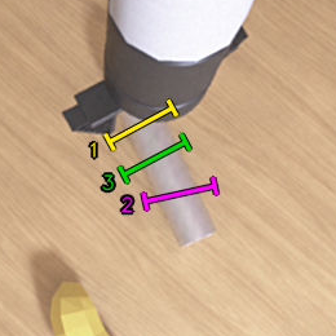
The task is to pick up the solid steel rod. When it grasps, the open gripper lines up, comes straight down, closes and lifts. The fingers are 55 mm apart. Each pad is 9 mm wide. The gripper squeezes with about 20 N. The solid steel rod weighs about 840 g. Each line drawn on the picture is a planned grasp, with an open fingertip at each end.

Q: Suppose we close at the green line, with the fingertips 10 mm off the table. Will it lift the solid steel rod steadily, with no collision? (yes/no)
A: yes
